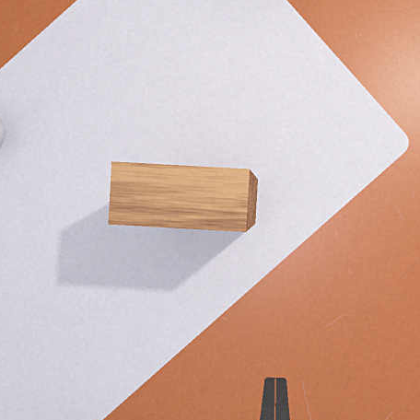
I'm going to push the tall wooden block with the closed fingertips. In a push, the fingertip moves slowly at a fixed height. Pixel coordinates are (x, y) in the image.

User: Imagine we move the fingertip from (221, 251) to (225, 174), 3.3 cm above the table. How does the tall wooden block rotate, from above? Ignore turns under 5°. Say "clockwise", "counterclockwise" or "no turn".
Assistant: counterclockwise
